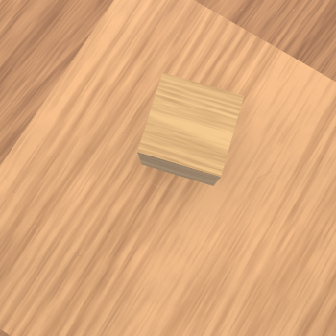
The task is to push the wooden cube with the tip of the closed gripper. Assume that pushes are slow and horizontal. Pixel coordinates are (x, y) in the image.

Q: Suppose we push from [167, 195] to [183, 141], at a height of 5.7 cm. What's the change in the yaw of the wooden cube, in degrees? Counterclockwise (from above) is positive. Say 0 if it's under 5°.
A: 0
